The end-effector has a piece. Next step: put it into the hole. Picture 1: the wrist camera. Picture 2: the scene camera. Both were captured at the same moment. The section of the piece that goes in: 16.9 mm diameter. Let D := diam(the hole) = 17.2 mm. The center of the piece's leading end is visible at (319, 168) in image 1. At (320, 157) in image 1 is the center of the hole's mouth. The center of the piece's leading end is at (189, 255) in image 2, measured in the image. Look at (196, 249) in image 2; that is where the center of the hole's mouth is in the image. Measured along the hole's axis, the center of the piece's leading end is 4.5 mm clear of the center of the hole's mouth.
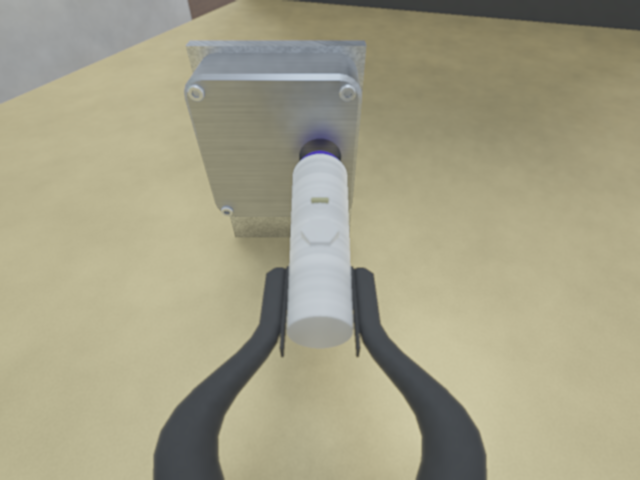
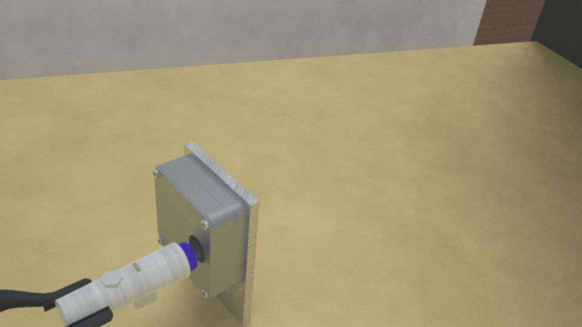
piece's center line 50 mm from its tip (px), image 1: (319, 265)
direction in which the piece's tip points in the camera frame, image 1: [0.00, -0.72, 0.69]
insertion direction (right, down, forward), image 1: [0.00, -0.72, 0.69]
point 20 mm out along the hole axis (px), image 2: (165, 264)
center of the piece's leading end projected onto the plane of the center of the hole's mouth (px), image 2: (196, 251)
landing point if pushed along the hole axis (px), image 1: (319, 162)
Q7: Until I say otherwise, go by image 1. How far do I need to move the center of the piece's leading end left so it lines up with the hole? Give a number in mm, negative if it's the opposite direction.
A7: -0.1
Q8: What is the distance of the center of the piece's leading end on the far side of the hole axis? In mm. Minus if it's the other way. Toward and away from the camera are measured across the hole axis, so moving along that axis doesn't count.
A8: +2.3
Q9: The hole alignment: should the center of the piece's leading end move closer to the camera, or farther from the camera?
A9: closer
